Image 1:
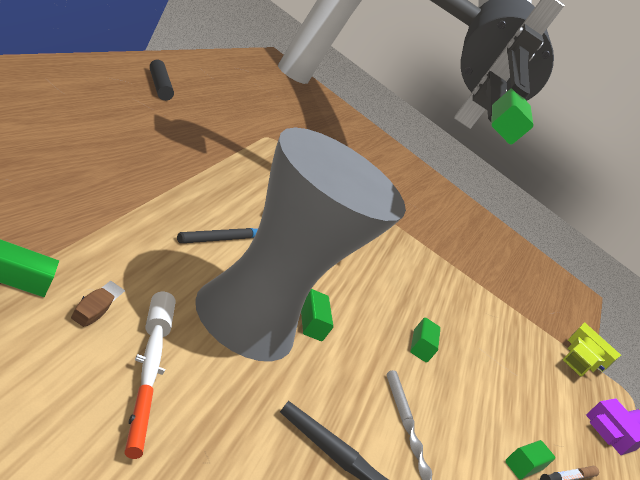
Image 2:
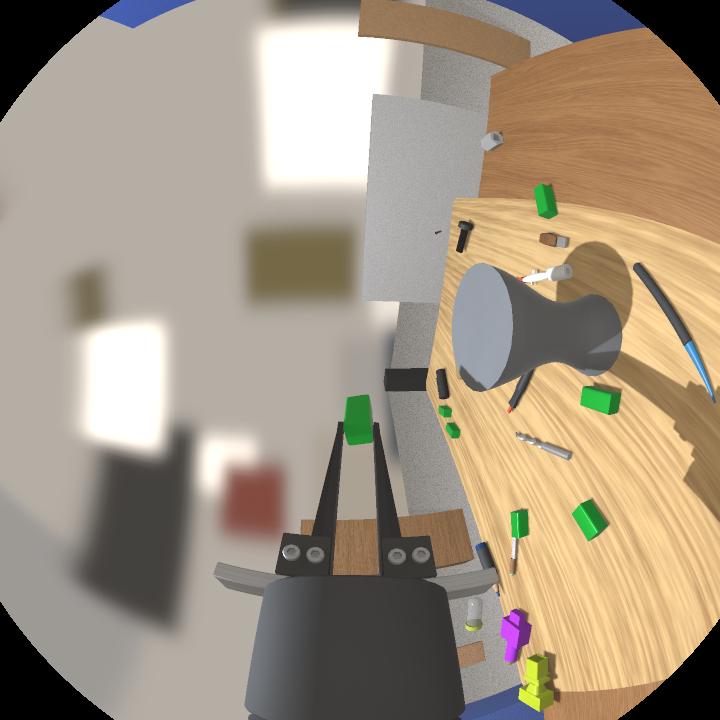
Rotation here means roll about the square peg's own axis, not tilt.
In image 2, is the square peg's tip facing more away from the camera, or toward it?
away

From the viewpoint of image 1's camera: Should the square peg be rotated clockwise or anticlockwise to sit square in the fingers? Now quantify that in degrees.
anticlockwise, 11.8°

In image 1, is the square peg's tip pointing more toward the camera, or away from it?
toward
